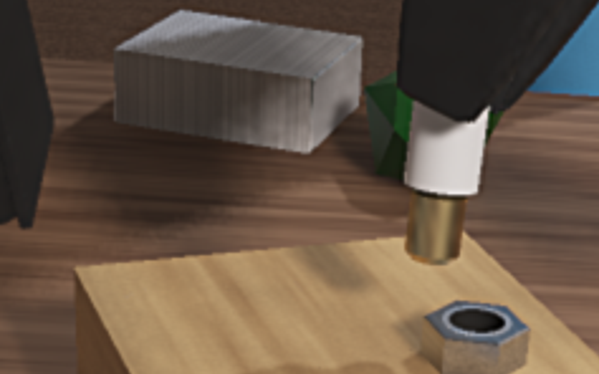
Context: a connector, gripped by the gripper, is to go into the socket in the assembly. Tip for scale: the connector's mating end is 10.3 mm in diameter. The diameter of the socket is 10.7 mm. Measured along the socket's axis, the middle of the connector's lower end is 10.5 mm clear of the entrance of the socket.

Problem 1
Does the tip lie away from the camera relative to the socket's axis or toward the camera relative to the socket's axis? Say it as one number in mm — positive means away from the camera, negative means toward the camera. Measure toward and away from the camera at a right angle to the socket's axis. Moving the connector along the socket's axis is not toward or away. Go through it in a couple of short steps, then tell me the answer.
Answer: Tip at (430, 260), socket at (476, 320)
Gap along the axis ≈ 10.5 mm
Pushed straight in, it lands at (426, 311)
Its miss has a component of 4.9 px away from the camera
Scale that way ≈ 2.27 px/mm
Offset = 4.9 / 2.27 = 2.2 mm
Final answer: +2.2

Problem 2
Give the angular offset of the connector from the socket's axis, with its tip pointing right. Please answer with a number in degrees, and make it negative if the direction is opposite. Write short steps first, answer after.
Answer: Tip at (430, 260)
20 mm back along its center line: (444, 153)
If it were straight, that would be at (438, 157)
The difference has a component of 5.4 px right
At about 5.57 px/mm, that's 5.4 / 5.57 = 1.0 mm
Its top leans asin(1.0 / 20) = 3° that way, so its tip points left
Final answer: -3

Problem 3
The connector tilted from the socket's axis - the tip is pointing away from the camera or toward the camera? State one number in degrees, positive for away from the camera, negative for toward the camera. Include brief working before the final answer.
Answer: If it were straight, the connector would be seen about 67° from end-on
It's seen about 76° from end-on
Its top leans 76 - 67 = 9° away from the camera, so its tip points toward the camera
Final answer: -9

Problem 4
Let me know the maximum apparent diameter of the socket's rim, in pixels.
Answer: 57

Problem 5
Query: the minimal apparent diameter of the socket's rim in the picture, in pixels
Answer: 24

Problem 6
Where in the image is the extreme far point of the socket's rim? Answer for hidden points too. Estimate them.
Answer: (477, 308)

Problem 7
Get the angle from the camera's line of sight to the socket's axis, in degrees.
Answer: 65

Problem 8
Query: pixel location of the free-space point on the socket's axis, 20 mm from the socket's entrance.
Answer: (486, 221)

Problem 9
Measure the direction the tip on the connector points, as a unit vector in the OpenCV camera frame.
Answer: [-0.13, 0.95, 0.29]
